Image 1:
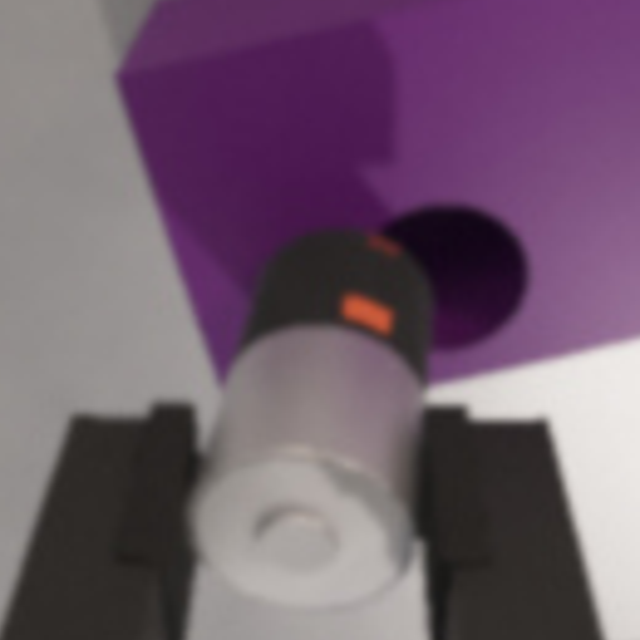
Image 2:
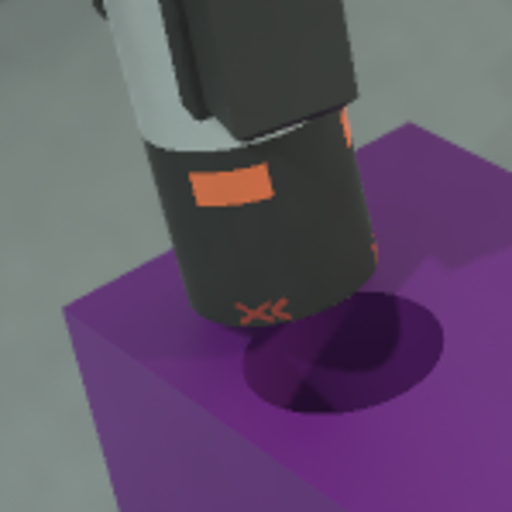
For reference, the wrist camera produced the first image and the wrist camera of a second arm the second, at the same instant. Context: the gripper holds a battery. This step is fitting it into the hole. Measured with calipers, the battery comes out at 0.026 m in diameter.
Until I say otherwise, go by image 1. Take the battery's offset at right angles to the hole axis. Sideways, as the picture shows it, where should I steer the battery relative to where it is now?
Further right
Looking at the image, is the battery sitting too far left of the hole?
Yes
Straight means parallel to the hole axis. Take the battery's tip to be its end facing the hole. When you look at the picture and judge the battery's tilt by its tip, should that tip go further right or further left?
The tip should go further left.
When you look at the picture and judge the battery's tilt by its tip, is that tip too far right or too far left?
The tip is too far right.
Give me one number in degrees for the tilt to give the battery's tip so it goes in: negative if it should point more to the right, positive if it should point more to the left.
+6°
